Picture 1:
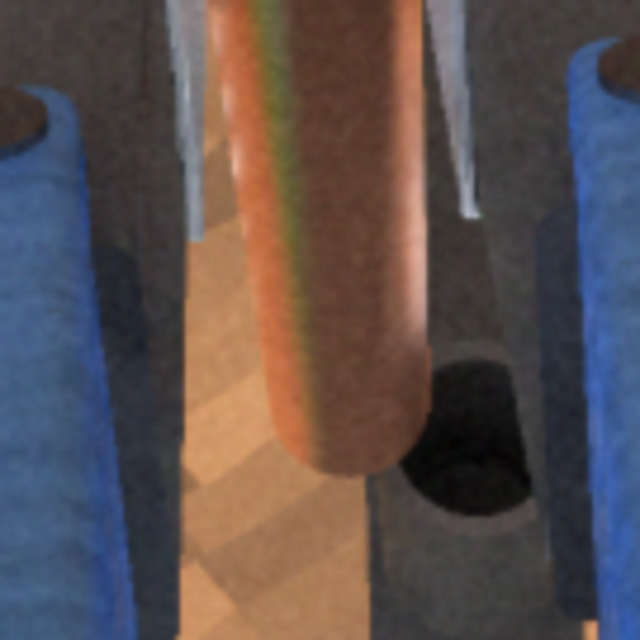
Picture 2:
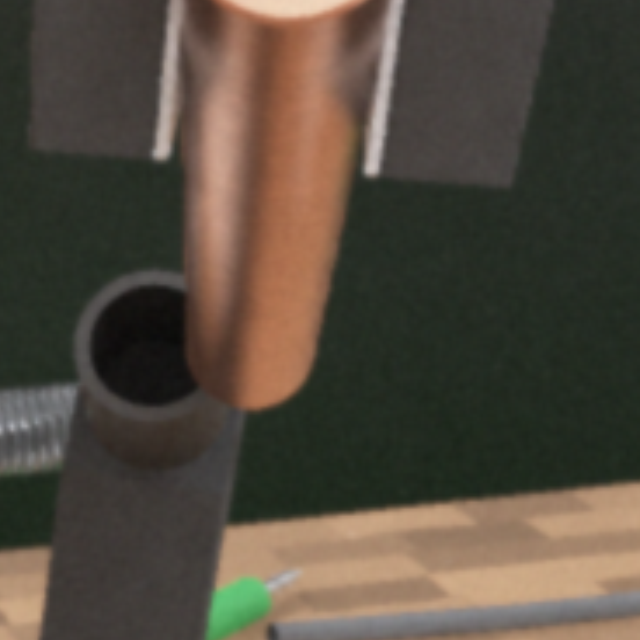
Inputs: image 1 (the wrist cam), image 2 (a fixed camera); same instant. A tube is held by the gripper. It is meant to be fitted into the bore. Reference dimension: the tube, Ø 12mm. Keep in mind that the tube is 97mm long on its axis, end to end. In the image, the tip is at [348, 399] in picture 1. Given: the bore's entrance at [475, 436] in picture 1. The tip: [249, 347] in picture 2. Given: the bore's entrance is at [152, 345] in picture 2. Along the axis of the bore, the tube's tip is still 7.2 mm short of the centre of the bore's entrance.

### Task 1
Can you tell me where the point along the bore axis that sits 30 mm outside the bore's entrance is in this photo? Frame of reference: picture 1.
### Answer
[479, 277]
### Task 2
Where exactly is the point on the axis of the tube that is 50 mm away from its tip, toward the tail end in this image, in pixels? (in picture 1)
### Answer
[322, 90]
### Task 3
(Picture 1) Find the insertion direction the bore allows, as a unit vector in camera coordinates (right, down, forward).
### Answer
[0.05, 0.57, 0.82]
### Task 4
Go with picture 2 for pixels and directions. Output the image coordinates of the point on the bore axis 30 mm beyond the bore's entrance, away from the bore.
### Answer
[146, 262]
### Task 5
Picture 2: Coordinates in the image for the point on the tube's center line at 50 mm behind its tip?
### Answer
[266, 187]
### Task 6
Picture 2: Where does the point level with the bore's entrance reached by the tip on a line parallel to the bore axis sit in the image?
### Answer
[248, 364]
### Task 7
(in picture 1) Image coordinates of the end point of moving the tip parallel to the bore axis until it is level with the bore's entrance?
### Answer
[351, 433]
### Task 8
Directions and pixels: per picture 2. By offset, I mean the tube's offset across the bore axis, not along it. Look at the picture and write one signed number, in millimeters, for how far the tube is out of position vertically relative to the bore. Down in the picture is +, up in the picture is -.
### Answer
+2.4 mm
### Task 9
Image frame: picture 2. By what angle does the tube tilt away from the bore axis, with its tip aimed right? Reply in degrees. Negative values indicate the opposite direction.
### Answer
0
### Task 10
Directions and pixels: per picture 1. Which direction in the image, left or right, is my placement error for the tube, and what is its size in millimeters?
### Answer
Left, 9.5 mm
